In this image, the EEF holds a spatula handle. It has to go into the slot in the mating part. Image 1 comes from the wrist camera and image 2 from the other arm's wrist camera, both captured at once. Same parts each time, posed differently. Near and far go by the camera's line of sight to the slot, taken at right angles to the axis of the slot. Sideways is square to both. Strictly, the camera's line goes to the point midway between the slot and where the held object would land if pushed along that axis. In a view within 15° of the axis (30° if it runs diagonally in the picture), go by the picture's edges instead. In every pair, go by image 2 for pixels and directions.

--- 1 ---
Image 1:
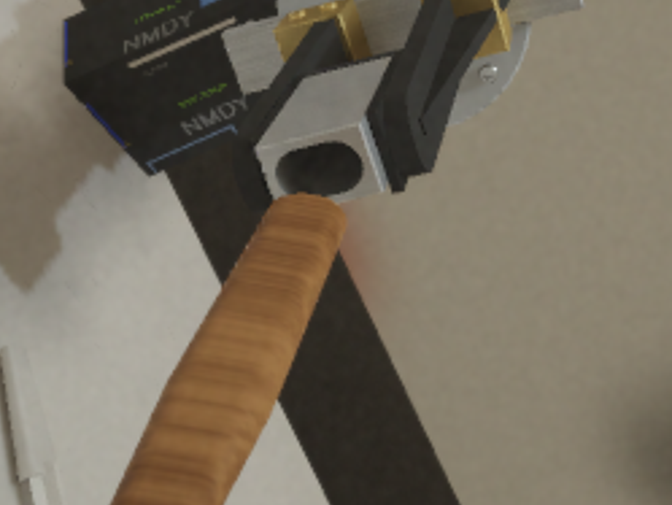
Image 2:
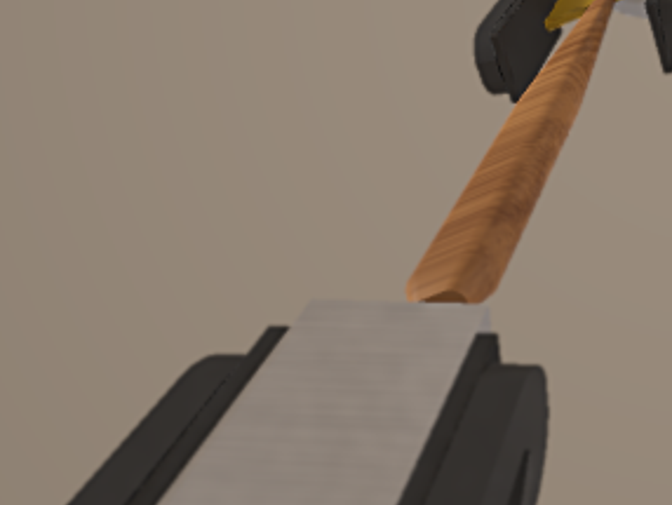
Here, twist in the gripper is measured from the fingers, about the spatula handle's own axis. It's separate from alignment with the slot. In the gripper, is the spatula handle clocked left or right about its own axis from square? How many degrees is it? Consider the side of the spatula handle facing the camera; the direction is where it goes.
13° left
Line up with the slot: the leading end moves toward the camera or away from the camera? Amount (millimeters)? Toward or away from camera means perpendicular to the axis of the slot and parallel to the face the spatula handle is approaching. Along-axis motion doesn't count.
2 mm toward
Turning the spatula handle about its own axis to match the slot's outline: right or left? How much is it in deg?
26° right
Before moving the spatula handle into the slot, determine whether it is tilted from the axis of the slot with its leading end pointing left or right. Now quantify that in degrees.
0°
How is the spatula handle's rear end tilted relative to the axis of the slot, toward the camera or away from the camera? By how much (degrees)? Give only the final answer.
0°
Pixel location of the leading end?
(439, 309)

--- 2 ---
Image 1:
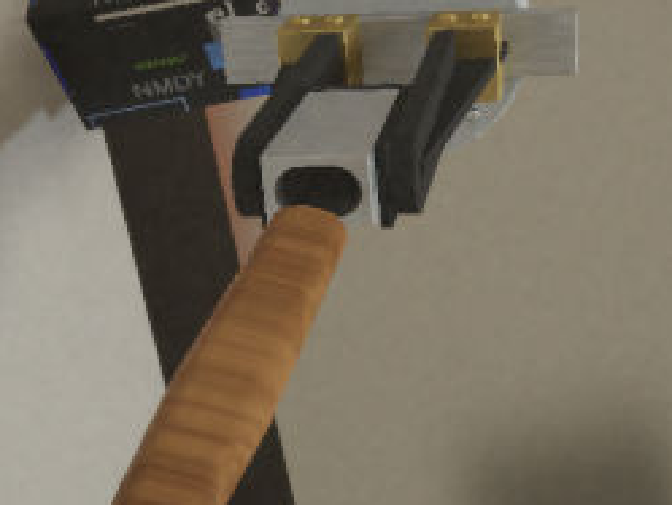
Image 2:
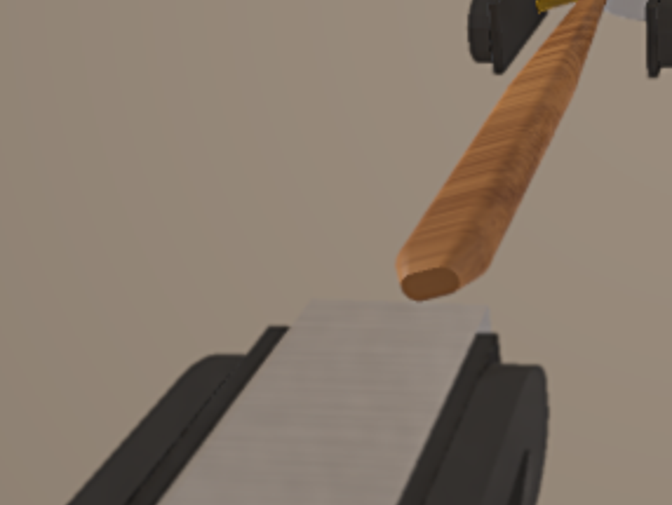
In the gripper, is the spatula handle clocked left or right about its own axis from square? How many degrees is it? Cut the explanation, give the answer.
18° left
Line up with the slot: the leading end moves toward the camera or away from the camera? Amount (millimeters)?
1 mm toward
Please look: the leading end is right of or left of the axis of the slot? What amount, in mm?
1 mm left
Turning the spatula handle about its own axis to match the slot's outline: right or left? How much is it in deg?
18° right
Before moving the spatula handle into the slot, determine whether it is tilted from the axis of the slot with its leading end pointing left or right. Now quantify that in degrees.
0°
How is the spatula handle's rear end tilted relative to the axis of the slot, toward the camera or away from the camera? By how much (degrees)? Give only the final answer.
0°
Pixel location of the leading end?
(430, 284)

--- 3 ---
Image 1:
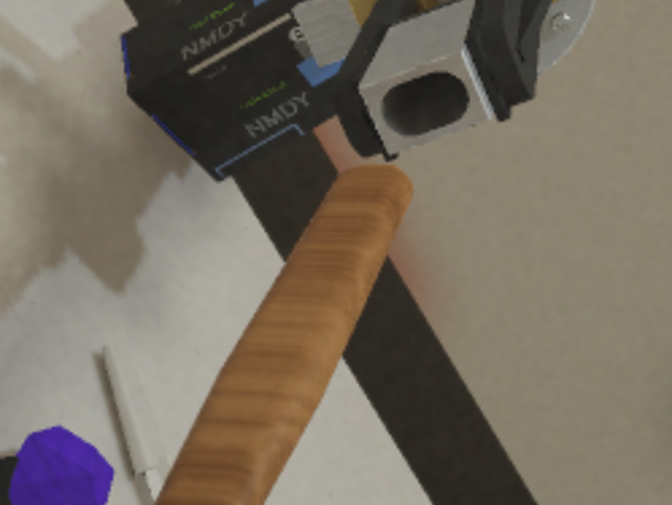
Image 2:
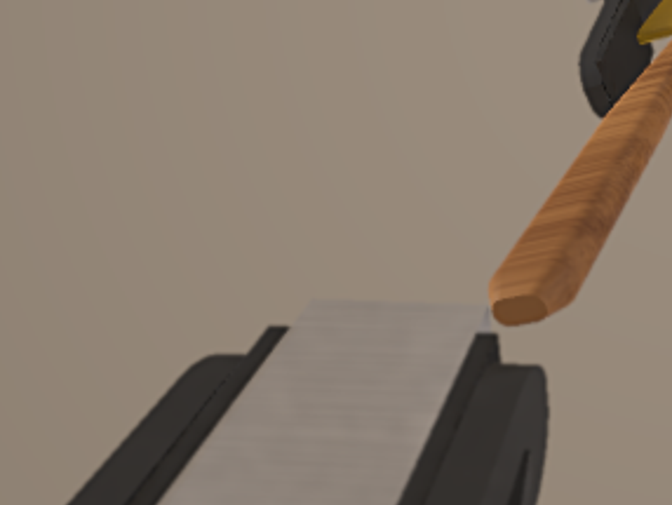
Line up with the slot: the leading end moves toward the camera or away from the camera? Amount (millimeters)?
1 mm toward
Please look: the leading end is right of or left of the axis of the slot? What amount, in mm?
9 mm right
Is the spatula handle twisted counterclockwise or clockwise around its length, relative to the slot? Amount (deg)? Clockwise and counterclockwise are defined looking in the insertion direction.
19° clockwise
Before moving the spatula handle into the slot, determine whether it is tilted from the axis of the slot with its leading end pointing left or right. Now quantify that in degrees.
7° left
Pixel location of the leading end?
(519, 310)

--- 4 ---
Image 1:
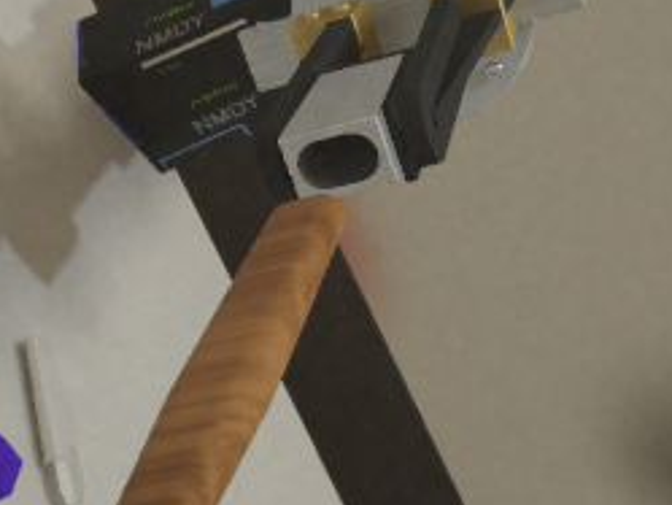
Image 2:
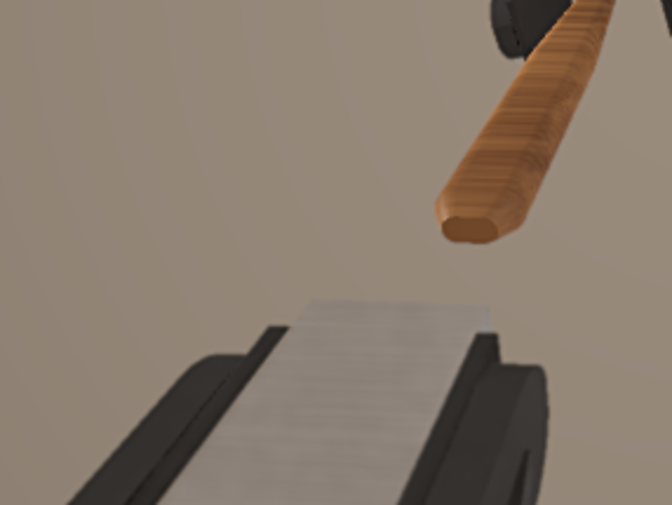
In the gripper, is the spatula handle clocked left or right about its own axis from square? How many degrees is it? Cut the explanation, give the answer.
13° right
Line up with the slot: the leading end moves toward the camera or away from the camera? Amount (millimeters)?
0 mm
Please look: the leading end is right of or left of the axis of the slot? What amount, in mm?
1 mm left
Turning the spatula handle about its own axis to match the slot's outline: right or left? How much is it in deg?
0°
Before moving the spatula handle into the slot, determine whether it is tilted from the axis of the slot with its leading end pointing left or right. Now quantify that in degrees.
0°
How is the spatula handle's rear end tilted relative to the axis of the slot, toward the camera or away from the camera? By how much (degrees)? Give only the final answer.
0°
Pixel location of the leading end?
(469, 230)

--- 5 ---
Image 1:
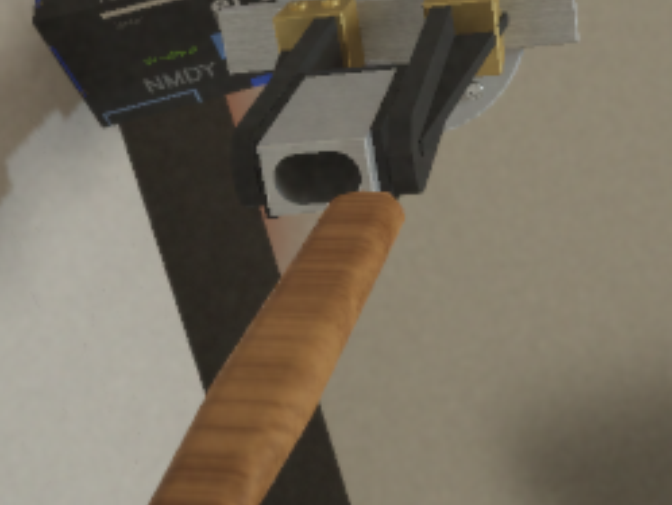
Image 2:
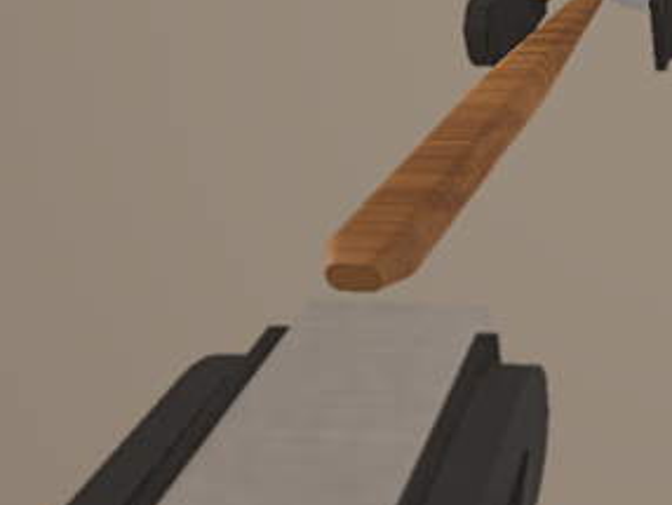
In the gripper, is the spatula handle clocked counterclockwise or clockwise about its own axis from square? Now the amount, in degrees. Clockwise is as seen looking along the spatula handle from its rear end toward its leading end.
0°
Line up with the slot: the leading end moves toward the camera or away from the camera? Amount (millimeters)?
6 mm toward
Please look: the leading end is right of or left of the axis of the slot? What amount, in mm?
9 mm left
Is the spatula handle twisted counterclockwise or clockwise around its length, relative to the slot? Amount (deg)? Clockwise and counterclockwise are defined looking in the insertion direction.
4° clockwise
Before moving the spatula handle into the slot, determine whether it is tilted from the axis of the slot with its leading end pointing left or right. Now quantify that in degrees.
4° left
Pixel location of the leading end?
(353, 277)
